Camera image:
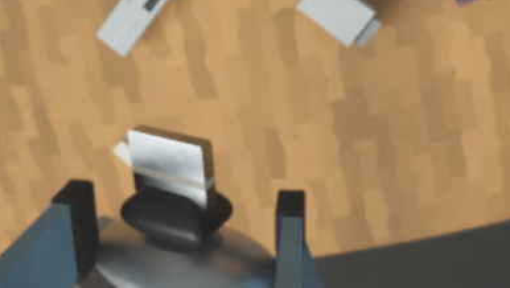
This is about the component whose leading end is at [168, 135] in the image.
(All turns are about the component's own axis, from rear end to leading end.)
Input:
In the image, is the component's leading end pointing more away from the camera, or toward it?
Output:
Toward
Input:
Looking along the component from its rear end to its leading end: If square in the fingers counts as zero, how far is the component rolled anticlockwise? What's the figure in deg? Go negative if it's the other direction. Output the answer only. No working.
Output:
24
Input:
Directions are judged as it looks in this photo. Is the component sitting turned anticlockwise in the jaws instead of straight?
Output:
No
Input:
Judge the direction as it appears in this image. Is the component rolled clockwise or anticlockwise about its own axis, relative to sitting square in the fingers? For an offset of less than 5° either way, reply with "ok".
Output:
Clockwise
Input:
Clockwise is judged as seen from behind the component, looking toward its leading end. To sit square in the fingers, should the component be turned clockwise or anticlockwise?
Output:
Clockwise
